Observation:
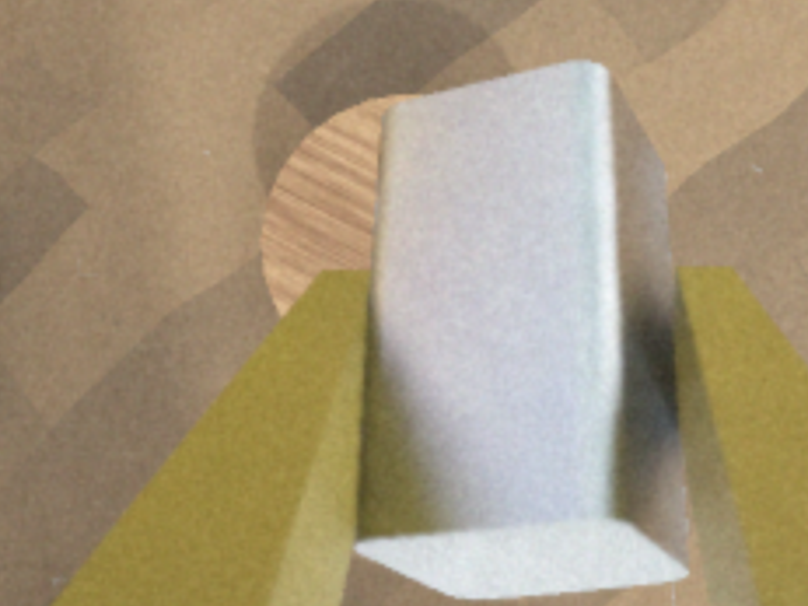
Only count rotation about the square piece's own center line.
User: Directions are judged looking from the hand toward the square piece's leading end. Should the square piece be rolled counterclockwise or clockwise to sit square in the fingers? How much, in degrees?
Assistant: Clockwise, 21°
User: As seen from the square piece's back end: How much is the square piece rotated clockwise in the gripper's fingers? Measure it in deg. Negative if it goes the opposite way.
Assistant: -21
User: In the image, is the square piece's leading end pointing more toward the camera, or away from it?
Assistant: Away
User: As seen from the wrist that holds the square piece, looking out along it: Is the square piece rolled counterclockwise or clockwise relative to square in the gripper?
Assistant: Counterclockwise
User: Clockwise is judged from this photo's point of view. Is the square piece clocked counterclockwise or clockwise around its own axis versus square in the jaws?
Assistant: Counterclockwise
